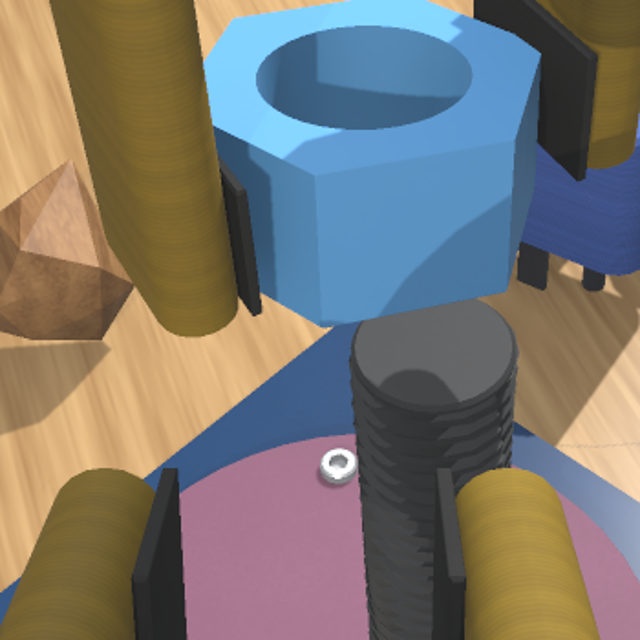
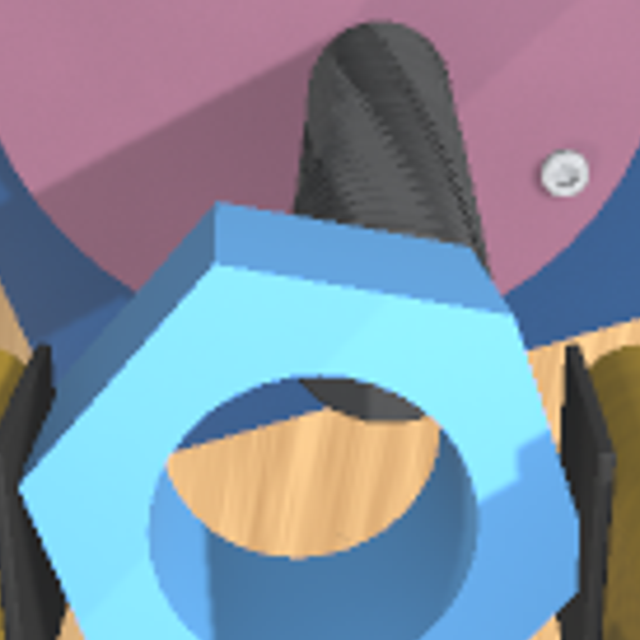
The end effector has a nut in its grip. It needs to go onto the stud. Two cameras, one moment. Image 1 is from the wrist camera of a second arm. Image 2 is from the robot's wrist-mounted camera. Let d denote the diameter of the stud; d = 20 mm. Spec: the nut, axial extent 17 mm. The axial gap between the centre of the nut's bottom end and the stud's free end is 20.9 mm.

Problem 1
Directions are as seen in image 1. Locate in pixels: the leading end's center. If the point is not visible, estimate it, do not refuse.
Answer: [367, 223]

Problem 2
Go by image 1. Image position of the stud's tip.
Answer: [433, 345]

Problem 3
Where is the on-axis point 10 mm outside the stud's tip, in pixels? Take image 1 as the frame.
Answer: [432, 283]

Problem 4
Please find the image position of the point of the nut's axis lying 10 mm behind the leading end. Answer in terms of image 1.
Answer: [365, 138]

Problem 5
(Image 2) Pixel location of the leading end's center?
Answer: [301, 429]

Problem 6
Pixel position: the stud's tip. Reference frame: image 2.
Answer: [388, 330]

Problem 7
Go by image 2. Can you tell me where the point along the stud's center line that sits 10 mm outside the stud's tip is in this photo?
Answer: [390, 382]

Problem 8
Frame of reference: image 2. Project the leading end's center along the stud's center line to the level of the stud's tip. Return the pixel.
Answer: [311, 313]

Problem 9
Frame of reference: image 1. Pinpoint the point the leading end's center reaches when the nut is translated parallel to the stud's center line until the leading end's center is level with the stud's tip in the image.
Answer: [374, 358]

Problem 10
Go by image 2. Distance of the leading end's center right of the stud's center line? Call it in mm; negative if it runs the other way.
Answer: -6.8

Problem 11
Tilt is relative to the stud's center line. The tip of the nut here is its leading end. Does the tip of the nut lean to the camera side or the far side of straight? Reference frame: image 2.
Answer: It leans to the far side, by 7°.

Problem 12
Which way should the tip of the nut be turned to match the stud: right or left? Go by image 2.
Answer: Right

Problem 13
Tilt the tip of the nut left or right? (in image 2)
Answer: Right

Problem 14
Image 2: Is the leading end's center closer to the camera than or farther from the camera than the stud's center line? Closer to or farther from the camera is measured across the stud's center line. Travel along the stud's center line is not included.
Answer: Closer

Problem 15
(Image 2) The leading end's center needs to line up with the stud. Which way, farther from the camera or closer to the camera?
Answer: Farther

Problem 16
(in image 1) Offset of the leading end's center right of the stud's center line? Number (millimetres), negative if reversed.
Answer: -6.8

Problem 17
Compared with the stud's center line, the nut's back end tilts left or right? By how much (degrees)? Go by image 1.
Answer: 1 degree right
